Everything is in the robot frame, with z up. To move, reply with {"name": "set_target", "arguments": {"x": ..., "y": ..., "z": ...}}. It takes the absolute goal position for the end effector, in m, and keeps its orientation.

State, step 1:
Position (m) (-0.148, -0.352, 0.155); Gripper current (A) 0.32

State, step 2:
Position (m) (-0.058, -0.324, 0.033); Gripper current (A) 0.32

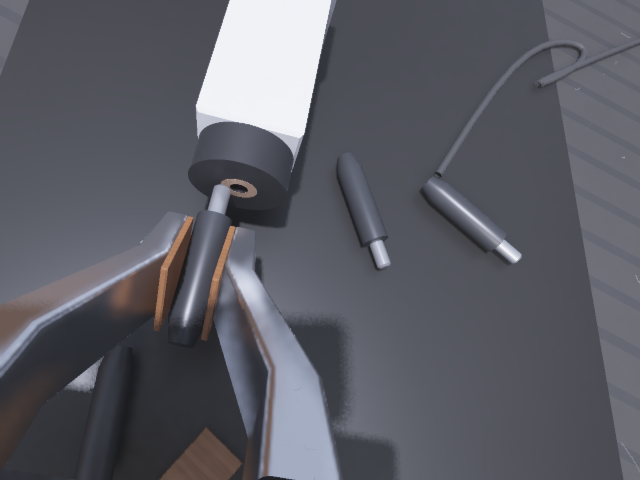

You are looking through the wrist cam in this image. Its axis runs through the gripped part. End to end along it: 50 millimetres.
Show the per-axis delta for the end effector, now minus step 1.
(0.090, 0.028, -0.122)
